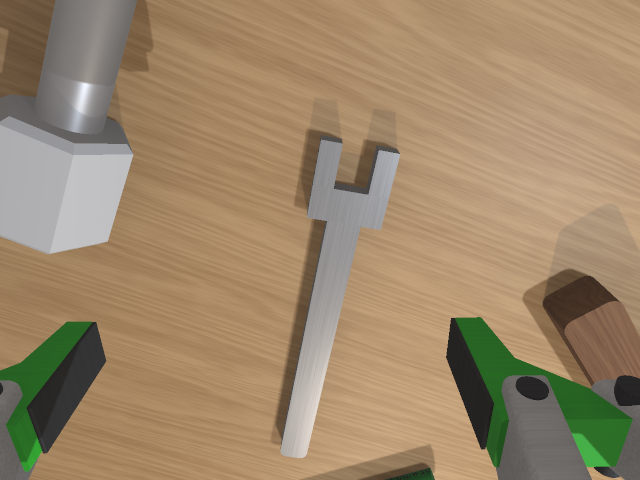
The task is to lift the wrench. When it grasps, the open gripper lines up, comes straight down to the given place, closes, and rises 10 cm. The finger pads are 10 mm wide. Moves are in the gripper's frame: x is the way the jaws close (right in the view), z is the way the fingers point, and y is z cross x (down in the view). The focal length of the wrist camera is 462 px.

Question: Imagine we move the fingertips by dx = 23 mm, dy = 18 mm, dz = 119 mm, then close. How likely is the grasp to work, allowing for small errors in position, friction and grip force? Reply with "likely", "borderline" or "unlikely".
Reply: borderline

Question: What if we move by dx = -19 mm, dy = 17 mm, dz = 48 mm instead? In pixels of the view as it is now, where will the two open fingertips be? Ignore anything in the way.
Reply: (118, 291) and (342, 288)

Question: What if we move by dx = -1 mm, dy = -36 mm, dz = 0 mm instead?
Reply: (53, 168) and (466, 163)
